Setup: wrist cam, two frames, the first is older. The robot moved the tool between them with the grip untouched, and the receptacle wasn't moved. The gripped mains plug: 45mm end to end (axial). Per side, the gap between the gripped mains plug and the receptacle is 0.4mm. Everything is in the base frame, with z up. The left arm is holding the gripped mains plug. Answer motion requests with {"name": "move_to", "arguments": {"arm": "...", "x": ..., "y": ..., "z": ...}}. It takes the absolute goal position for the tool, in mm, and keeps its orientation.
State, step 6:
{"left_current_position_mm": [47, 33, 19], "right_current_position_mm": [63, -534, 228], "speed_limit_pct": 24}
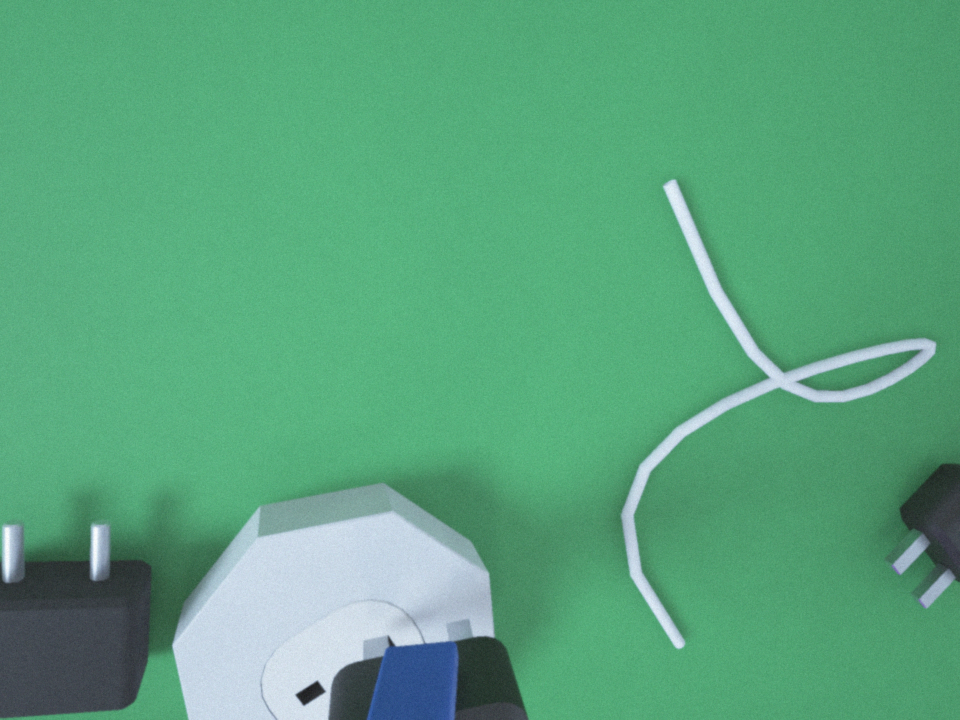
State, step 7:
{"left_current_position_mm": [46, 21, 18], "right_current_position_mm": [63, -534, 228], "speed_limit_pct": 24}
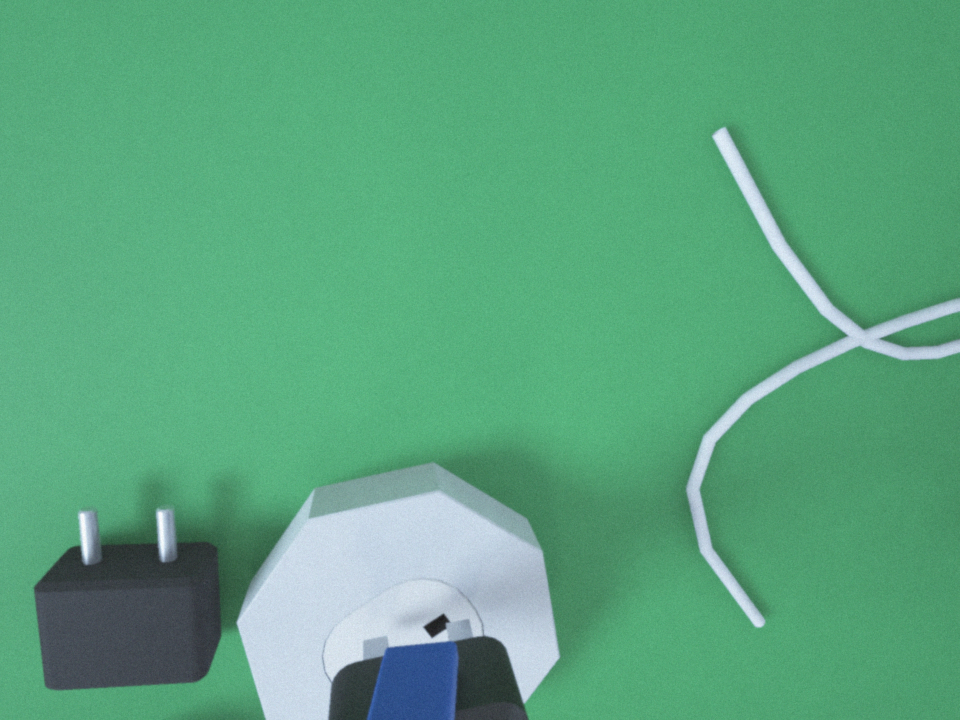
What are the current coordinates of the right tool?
[63, -534, 228]
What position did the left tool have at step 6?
[47, 33, 19]
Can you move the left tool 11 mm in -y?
{"name": "move_to", "arguments": {"arm": "left", "x": 46, "y": 10, "z": 18}}
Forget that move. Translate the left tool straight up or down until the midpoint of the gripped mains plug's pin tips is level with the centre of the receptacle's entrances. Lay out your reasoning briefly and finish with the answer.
Now at [46, 21, 18]
Move by [0, 0, -6]
x: 46 + 0 = 46
y: 21 + 0 = 21
z: 18 - 6 = 12
Answer: {"name": "move_to", "arguments": {"arm": "left", "x": 46, "y": 21, "z": 12}}
